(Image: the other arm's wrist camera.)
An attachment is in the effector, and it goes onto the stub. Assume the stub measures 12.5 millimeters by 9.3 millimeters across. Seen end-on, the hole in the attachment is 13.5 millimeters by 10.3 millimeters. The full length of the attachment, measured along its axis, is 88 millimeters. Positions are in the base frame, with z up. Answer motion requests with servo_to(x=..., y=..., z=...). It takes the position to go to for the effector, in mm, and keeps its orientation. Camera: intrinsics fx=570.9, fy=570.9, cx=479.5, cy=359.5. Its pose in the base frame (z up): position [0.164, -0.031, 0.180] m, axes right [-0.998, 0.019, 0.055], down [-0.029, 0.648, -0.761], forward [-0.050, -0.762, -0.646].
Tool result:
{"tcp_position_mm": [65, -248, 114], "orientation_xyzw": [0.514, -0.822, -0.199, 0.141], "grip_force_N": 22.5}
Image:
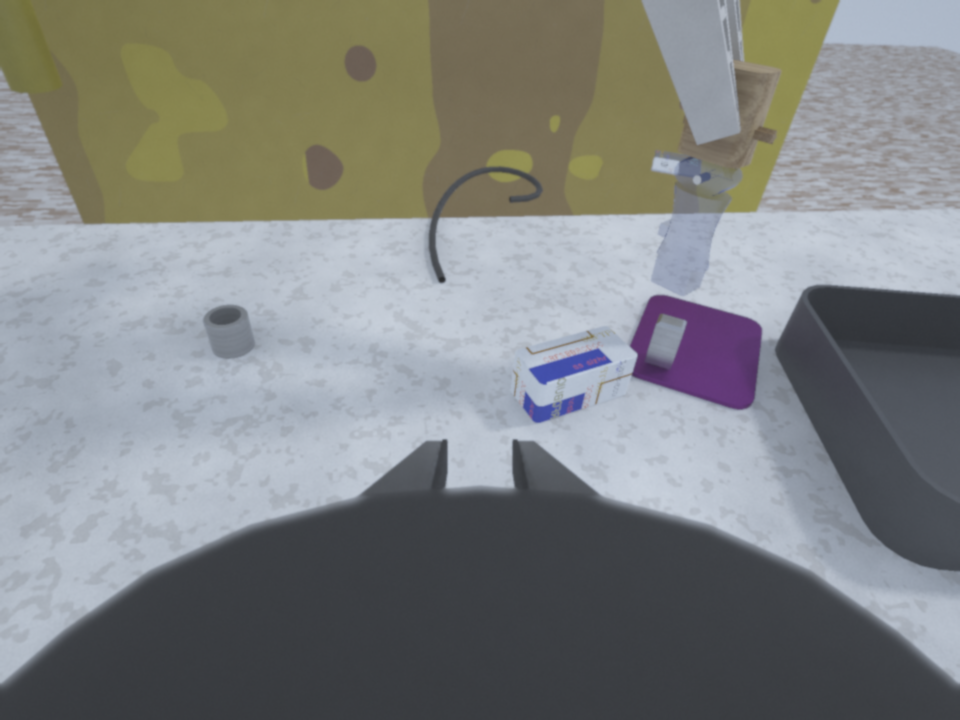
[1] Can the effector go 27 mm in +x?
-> servo_to(x=92, y=-248, z=114)

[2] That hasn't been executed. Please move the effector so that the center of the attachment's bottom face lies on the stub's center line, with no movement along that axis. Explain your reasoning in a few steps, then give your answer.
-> Now at [65, -248, 114]
Move by [-4, 2, 0]
x: 65 - 4 = 61
y: -248 + 2 = -246
z: 114 + 0 = 114
Final answer: servo_to(x=61, y=-246, z=114)
